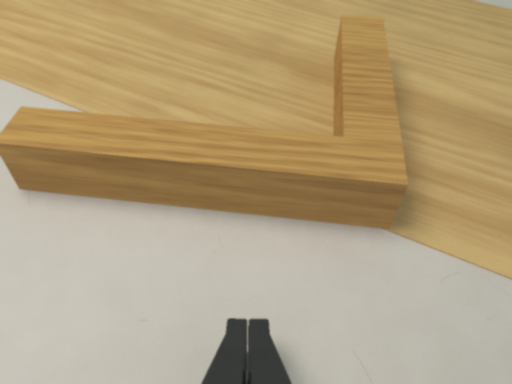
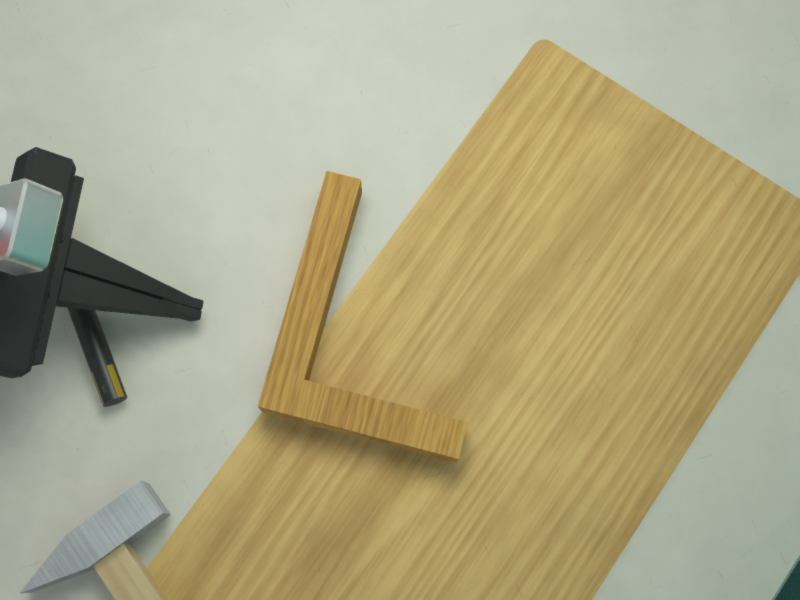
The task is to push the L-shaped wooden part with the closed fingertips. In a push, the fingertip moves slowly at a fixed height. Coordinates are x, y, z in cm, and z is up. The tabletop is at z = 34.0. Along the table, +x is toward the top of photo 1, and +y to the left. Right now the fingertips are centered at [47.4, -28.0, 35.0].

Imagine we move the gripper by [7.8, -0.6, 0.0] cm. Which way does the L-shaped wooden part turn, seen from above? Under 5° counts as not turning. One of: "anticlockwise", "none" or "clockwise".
none
